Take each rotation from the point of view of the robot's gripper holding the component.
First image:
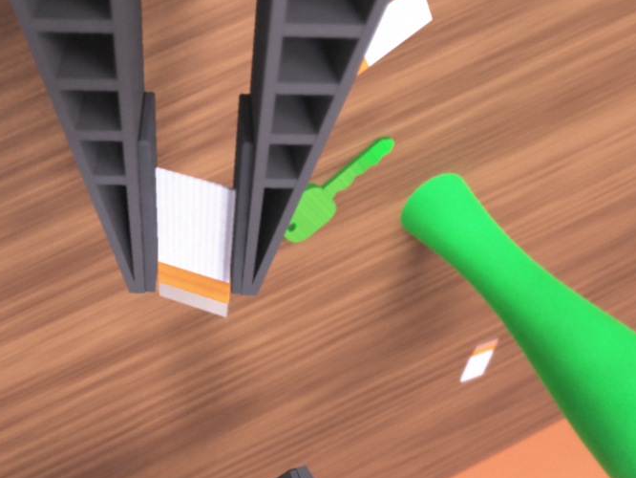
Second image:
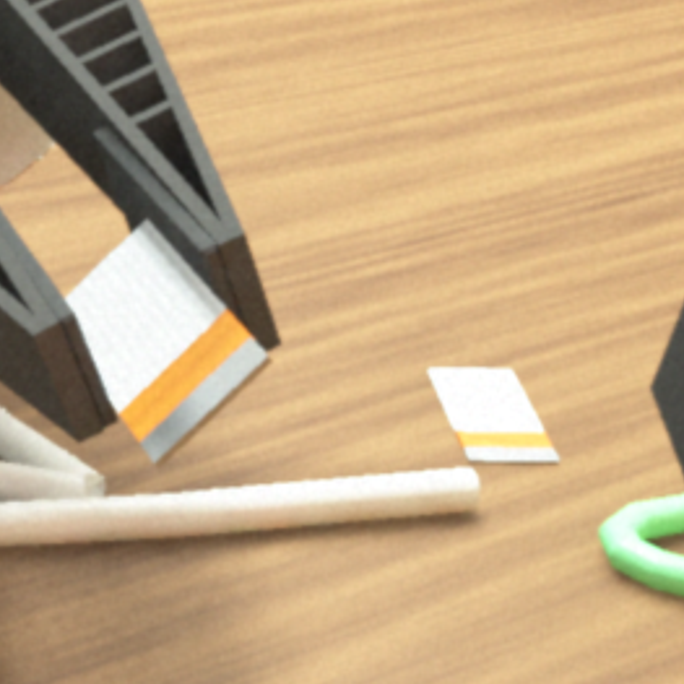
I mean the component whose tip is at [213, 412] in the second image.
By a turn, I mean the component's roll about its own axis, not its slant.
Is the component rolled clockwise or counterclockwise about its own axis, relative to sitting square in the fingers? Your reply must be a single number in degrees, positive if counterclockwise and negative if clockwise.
-22

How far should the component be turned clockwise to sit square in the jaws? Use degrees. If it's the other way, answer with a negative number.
-22
